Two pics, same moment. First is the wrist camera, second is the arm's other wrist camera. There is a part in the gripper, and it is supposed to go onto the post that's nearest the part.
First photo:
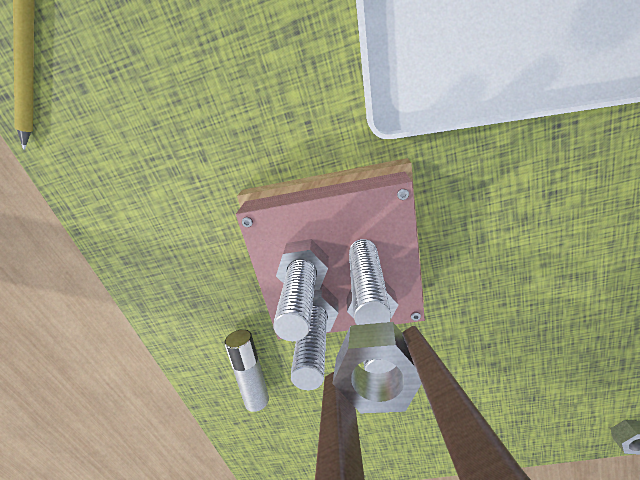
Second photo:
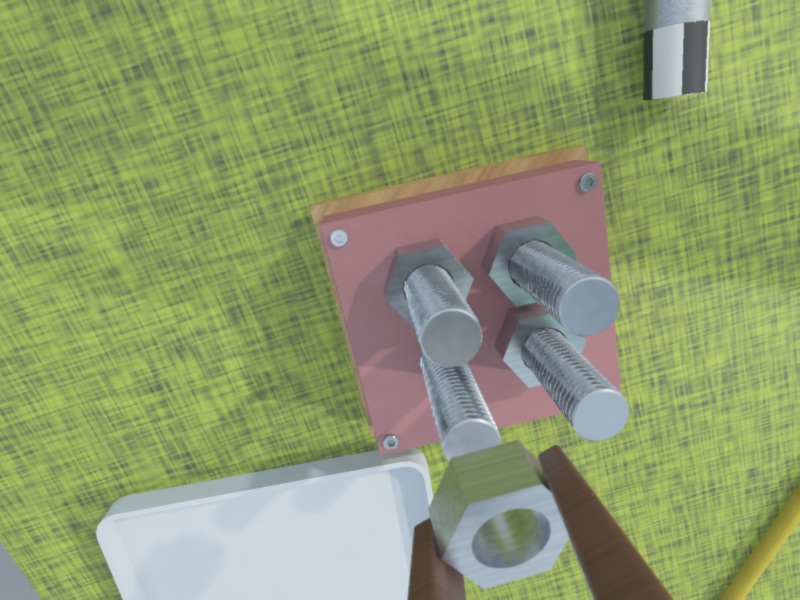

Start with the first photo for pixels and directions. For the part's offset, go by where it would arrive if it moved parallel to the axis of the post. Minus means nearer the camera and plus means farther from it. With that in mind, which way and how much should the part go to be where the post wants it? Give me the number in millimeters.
-0.7 mm
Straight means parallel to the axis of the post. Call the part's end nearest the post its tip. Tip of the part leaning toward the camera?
No
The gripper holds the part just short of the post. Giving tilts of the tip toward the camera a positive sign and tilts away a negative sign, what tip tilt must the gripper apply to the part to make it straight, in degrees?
+8.5°
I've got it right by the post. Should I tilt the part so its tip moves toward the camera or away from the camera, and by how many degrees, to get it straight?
Tip toward the camera, 8.5°
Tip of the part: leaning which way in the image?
Right
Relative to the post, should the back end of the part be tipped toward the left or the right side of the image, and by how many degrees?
Toward the right side, 3.8 degrees
